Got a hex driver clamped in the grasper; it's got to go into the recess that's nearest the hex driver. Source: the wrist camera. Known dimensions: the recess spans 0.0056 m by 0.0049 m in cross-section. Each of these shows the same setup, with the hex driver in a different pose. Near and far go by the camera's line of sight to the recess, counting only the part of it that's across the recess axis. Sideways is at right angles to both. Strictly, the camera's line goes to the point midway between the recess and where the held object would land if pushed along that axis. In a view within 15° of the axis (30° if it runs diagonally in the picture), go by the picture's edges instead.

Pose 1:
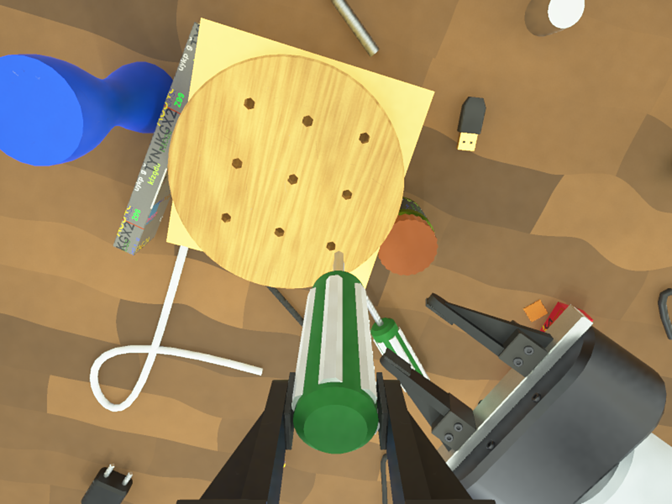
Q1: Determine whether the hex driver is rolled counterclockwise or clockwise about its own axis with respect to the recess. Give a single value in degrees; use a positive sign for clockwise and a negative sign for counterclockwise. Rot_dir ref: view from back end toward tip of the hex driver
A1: -16
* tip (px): (338, 255)
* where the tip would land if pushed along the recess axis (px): (338, 247)

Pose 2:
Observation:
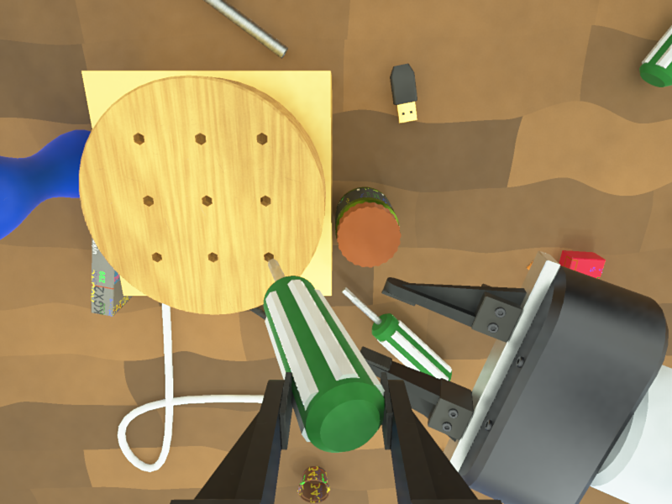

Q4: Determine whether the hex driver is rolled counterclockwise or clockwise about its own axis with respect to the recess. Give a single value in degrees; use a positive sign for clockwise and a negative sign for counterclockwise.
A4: 12
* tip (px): (272, 263)
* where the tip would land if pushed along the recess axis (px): (273, 261)

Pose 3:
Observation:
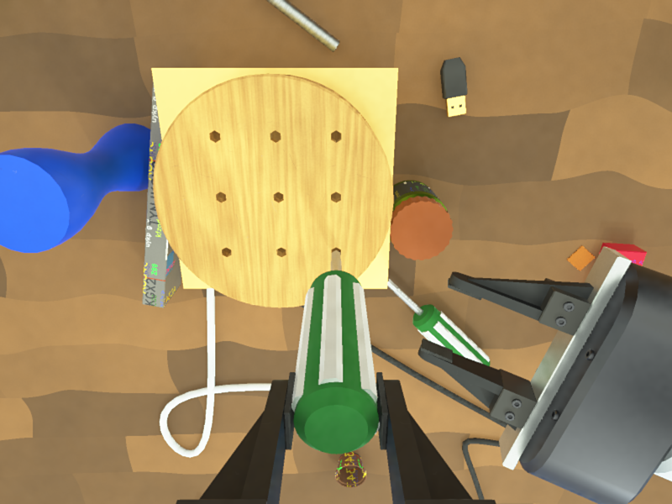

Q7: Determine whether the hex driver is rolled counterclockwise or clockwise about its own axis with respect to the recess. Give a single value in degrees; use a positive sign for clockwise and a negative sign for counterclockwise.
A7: 0
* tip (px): (336, 254)
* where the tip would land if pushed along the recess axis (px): (336, 252)

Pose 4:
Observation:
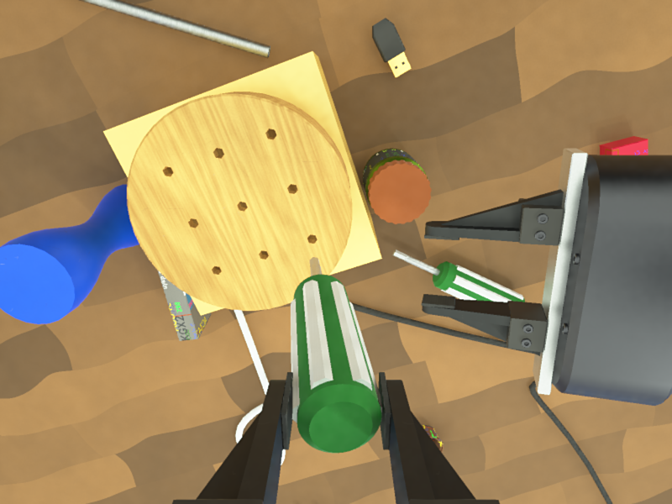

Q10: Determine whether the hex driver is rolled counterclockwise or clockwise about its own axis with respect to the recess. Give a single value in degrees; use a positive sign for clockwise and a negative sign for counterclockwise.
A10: 3
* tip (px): (314, 261)
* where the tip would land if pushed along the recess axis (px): (315, 249)

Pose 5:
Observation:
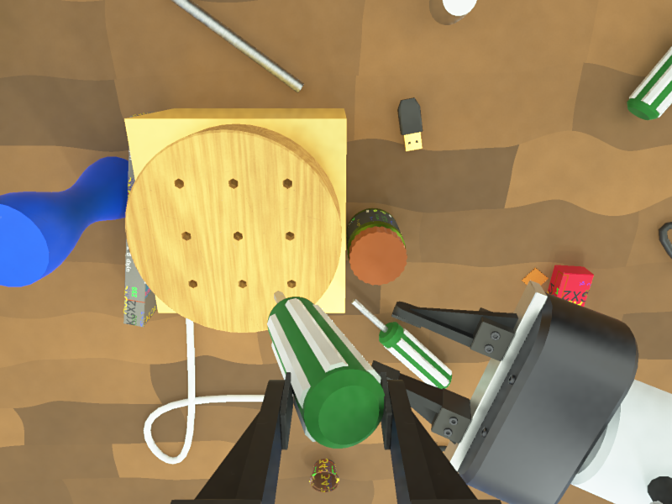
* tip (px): (278, 295)
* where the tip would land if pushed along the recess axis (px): (283, 274)

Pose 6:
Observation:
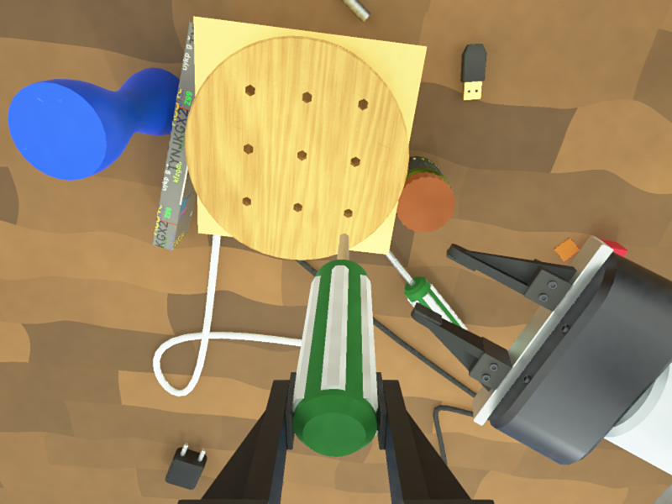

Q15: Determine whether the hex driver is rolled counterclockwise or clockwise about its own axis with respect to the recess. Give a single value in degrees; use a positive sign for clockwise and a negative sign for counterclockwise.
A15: -2
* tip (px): (344, 237)
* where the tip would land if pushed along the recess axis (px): (344, 216)

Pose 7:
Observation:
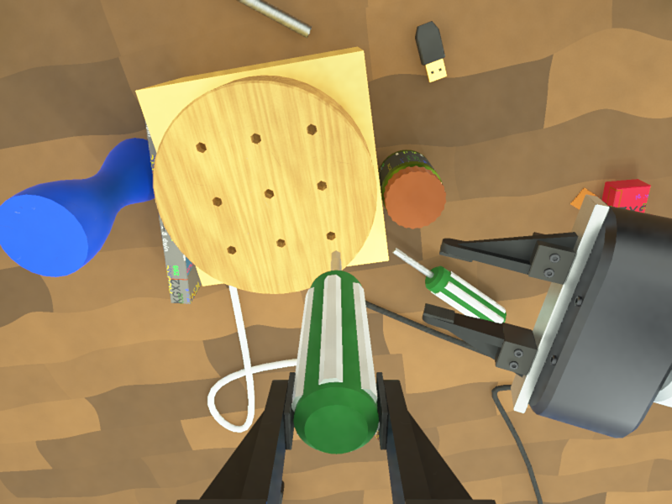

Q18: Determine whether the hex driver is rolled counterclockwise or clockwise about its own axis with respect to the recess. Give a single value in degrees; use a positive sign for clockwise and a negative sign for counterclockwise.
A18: 9
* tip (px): (336, 254)
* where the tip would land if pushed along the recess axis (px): (336, 237)
